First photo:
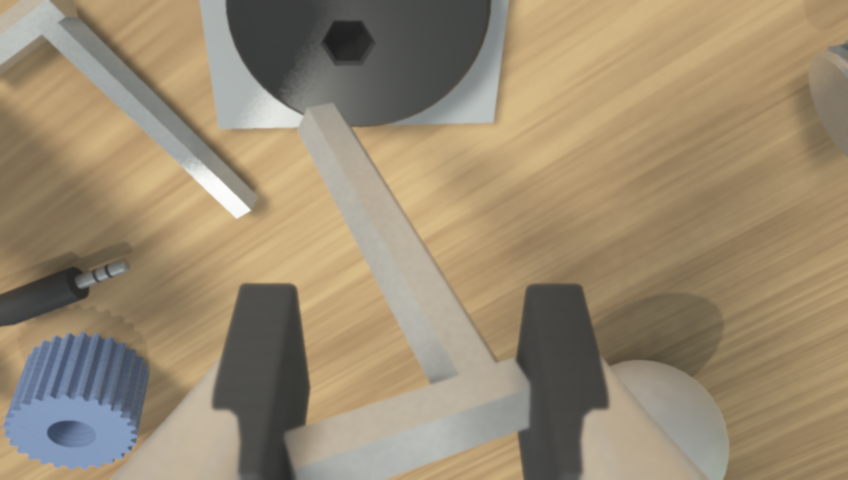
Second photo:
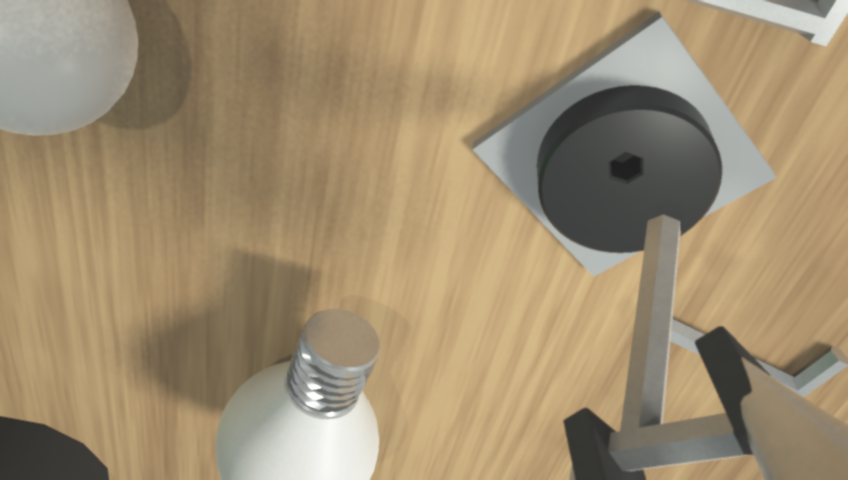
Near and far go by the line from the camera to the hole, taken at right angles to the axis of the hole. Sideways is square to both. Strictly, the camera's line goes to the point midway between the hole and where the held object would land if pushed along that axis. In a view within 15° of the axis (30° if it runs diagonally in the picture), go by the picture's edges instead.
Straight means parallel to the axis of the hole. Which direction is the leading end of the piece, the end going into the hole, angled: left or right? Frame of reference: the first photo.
left

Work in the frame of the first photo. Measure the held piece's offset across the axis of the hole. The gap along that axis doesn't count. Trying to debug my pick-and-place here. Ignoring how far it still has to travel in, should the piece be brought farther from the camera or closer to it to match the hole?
Farther

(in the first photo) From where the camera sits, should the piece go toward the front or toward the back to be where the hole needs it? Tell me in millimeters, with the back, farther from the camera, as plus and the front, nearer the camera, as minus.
+1 mm

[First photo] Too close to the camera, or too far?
Too close.

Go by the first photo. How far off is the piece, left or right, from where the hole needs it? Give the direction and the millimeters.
6 mm left

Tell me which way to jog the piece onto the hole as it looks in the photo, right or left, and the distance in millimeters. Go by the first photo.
Right, 6 millimeters
